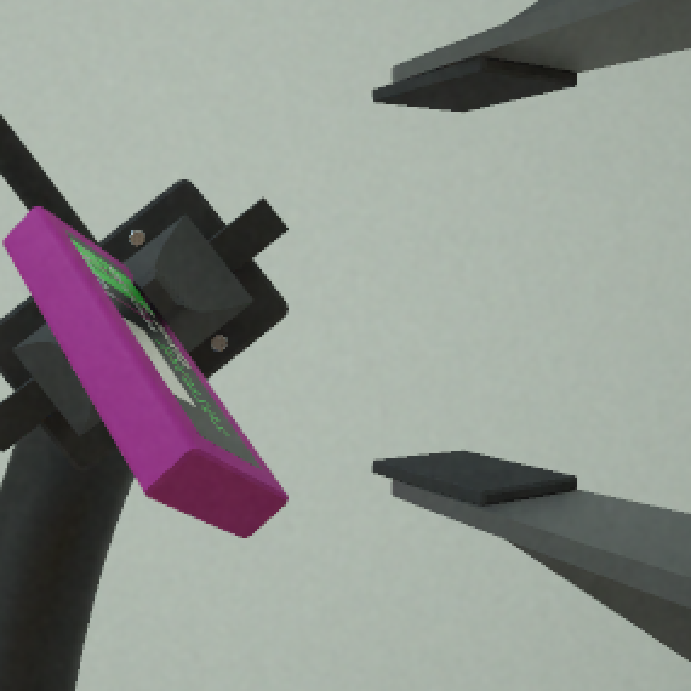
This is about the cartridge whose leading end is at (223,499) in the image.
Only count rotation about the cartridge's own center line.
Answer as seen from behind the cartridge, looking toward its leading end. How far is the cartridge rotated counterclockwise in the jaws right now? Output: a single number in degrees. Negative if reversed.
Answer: -13
